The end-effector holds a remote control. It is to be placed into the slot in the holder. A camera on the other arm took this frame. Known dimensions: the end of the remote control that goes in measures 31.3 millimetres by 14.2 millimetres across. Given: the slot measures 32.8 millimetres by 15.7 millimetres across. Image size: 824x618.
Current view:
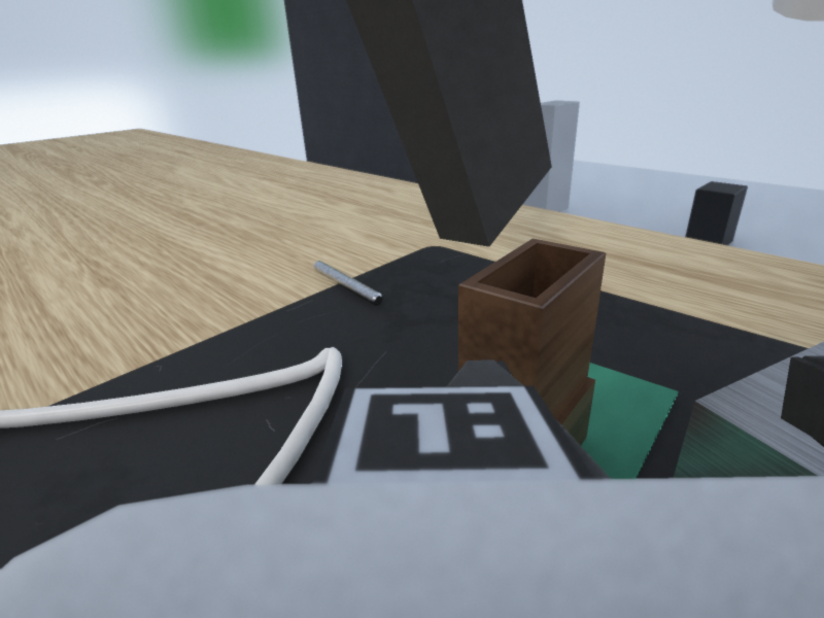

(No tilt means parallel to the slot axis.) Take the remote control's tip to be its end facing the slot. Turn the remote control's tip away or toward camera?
toward
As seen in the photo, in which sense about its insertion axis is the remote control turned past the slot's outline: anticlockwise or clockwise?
clockwise
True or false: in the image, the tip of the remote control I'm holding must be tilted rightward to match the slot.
False
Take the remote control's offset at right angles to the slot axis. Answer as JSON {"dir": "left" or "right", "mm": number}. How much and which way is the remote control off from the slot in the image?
{"dir": "left", "mm": 10.4}
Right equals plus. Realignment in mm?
10.4 mm
